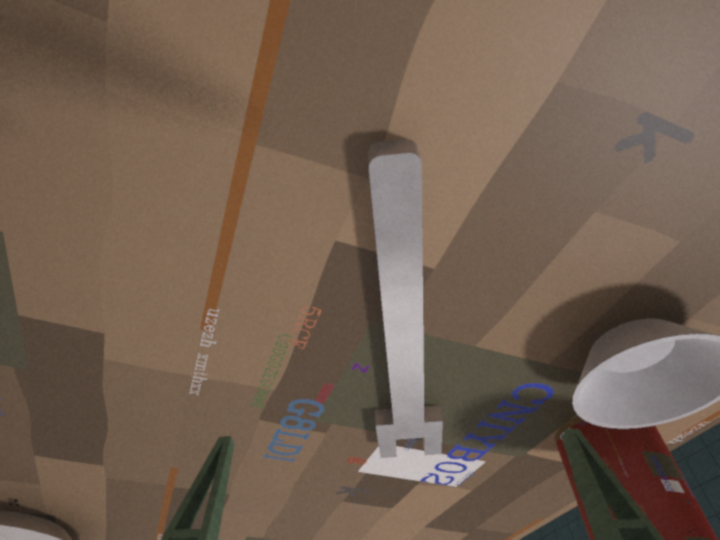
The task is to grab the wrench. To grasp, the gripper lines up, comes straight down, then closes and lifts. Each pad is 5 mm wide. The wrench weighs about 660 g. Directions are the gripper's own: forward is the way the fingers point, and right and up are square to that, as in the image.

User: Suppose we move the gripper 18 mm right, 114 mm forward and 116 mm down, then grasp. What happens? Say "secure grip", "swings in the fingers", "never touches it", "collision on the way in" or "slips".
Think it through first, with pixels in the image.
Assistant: Open fingertips: [334, 359] and [475, 356]
Their height above the table: 7 mm
Way in: clear.
The fingers overlap it by 6 mm from their tips.
Width at the pads: 21 mm
Once gripped, the pads press on it about 5° from head-on.
Weight: about 660 g
Center of mass: [404, 357], 1 mm horizontally from the middle of where it's gripped
The pads can hold that.
Answer: secure grip

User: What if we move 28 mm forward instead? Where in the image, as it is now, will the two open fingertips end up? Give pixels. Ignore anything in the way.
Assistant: [250, 354] and [531, 348]

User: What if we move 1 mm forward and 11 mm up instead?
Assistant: [225, 414] and [573, 407]
